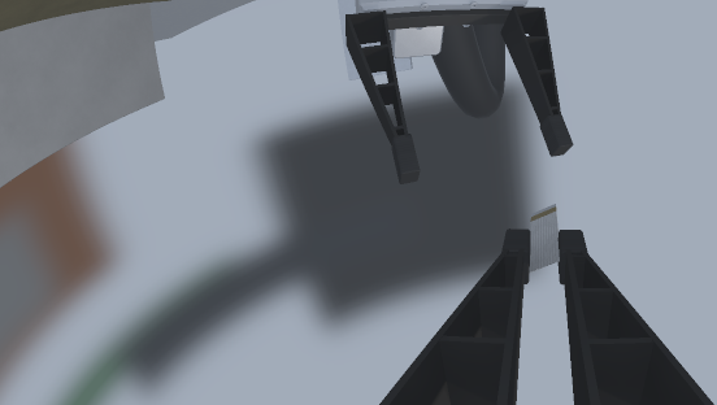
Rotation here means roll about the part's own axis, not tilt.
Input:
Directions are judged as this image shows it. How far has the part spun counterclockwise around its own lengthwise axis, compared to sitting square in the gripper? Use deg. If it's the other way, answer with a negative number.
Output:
+26
